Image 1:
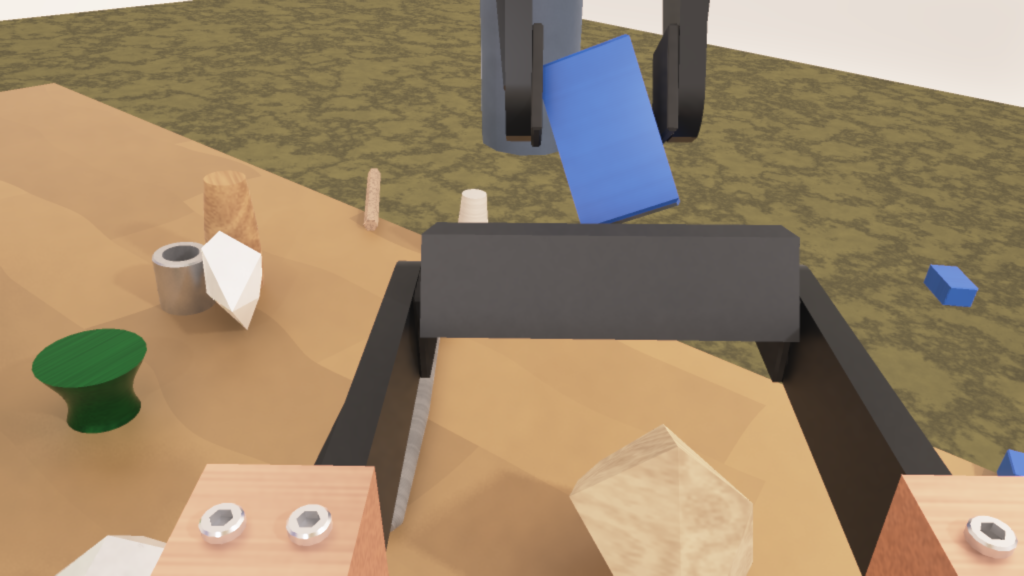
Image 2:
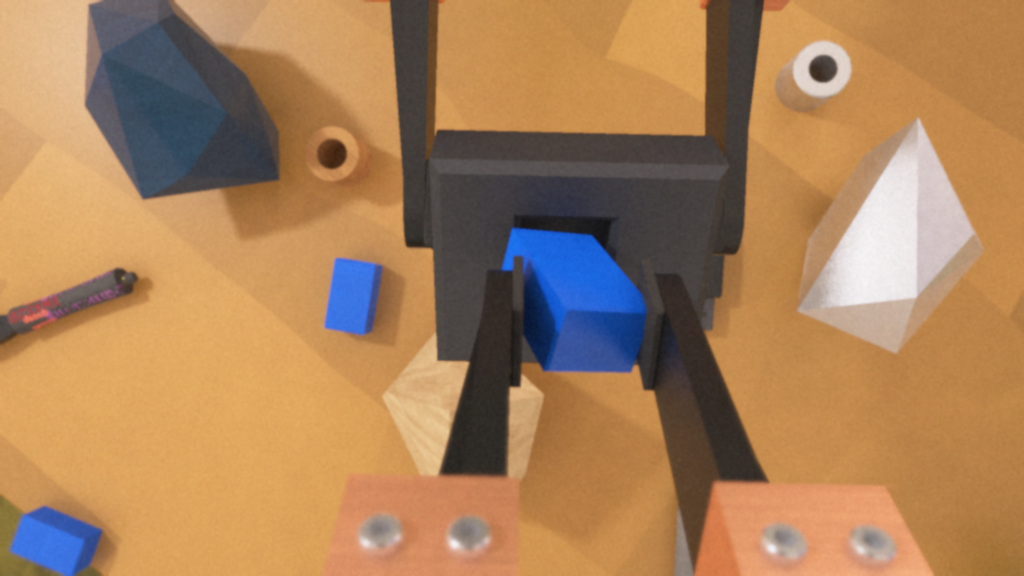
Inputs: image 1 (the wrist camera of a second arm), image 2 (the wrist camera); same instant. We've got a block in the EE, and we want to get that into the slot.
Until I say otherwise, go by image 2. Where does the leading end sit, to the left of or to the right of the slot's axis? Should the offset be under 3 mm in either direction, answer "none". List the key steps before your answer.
Leading end at (543, 260), slot at (564, 254)
Gap along the axis ≈ 2.6 mm
Pushed straight in, it lands at (543, 253)
Its miss has a component of 21.1 px to the left
Scale that way ≈ 5.55 px/mm
Offset = 21.1 / 5.55 = 3.8 mm
=> left
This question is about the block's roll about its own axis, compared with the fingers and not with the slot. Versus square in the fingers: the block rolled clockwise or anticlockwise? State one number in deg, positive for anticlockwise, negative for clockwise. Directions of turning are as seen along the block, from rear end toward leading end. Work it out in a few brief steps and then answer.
Across its leading end, its midline runs from (506, 257) to (579, 262)
Square in the fingers, that would run from (505, 265) to (580, 255)
So it's rolled about 12° clockwise
=> -12
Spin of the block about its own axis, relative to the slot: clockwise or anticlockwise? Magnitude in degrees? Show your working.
Across its leading end, its midline runs from (506, 257) to (579, 262)
Matched to the slot, that would run from (505, 265) to (580, 255)
So it's rolled about 13° clockwise
=> clockwise, 13°
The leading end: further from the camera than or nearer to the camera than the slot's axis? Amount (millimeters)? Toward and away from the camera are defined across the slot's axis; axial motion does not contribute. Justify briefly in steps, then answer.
Image 2: leading end at (543, 260), slot at (564, 254)
Image 1: leading end at (633, 217), slot at (609, 233)
Let g be the gap along the axis, d the offset away from image 2's camera, and s the offset to the right in image 2
s ≈ -3.8 mm
In image 2 it looks 0.7 mm out along the axis: 0.49 g + 0.87 d + 0.02 s = 0.7
In image 1 it looks 2.5 mm out along the axis: 1.0 g - 0.09 d + 0.02 s = 2.5
Solving: g = 2.5 mm, d = -0.5 mm
=> nearer, 0.5 mm
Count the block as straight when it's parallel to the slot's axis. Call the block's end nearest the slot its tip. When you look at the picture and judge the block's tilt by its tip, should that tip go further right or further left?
The tip should go further right.
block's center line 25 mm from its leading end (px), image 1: (587, 67)
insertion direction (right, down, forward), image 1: [-0.01, 1.00, -0.02]
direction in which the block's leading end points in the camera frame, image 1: [0.29, 0.96, -0.01]
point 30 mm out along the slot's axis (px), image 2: (573, 354)
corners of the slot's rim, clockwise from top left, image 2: (520, 221), (611, 223), (605, 284), (519, 282)
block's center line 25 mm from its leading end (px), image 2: (596, 337)
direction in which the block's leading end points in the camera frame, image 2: [-0.29, -0.50, 0.82]
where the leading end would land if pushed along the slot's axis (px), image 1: (633, 233)
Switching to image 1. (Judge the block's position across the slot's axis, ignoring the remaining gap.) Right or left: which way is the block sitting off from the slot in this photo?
right
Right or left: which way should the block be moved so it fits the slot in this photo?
left
